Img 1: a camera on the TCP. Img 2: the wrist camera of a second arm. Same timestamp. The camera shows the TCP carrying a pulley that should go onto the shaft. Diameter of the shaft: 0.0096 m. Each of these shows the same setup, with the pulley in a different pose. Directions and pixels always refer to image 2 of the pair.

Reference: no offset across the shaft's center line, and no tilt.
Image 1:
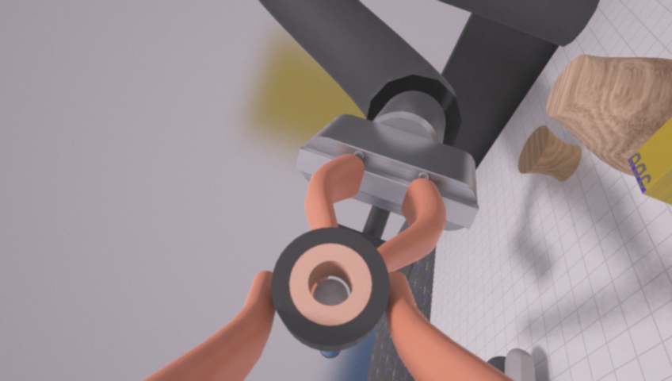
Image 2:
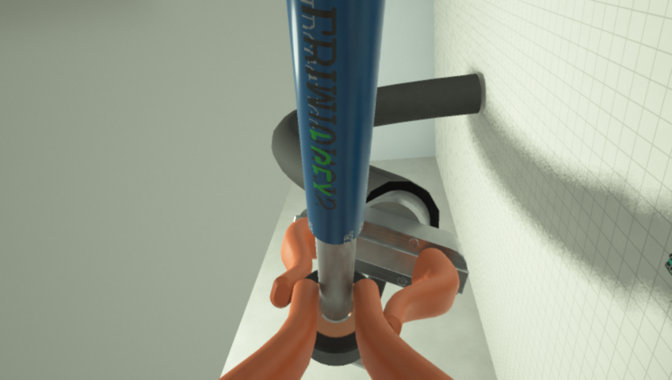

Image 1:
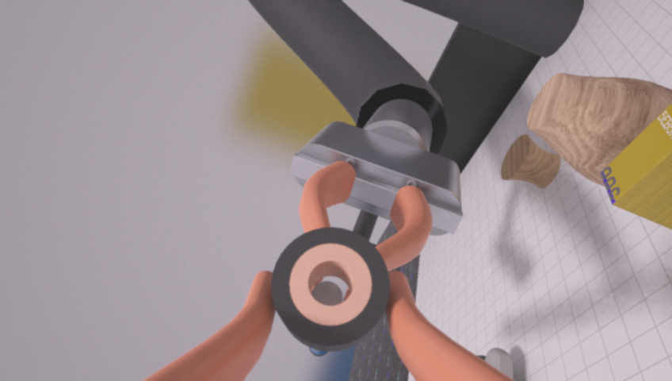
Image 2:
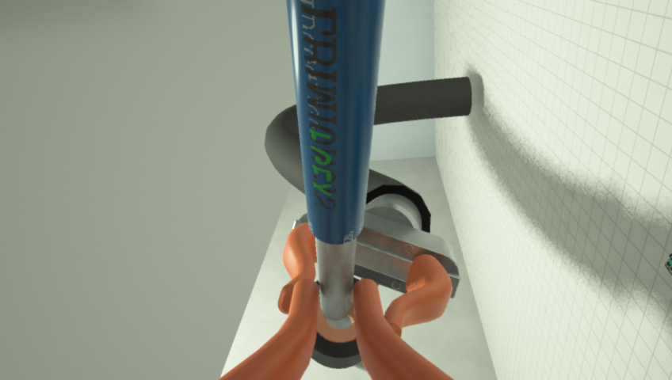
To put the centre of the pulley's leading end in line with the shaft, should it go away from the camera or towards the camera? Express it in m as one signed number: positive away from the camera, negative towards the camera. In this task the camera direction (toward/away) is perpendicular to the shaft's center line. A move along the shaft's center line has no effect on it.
-0.001
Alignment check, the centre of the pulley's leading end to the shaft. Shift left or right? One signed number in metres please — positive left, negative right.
0.001
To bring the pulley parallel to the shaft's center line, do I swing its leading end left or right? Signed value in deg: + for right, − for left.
-2.1
